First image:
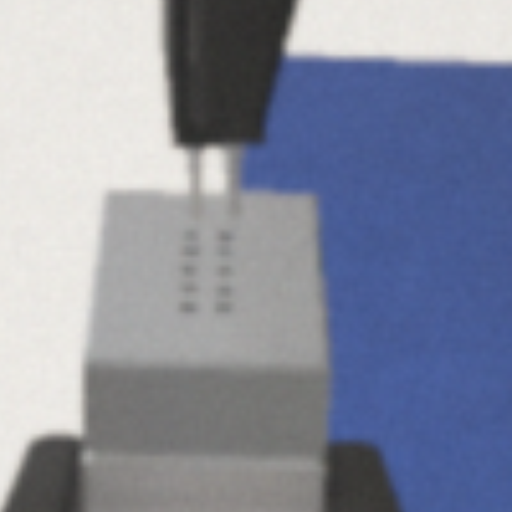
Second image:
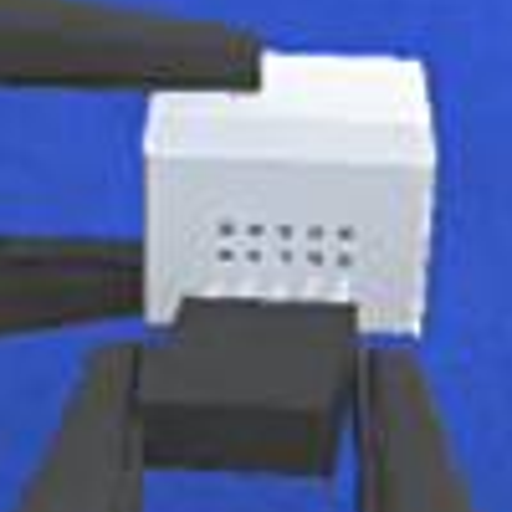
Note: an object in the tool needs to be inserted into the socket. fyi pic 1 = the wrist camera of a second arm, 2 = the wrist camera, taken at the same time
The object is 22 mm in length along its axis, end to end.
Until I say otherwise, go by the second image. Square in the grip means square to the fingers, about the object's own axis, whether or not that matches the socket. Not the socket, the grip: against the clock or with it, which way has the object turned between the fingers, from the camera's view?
against
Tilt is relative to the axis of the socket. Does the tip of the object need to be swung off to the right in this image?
No.
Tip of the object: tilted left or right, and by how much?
Right by 9°
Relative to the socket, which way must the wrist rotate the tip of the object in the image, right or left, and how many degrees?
Left, 9 degrees
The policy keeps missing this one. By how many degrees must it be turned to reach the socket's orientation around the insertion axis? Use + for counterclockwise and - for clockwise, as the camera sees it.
-5°
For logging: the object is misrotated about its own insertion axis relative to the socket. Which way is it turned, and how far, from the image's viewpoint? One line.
counterclockwise 5 degrees
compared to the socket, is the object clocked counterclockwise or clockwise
counterclockwise
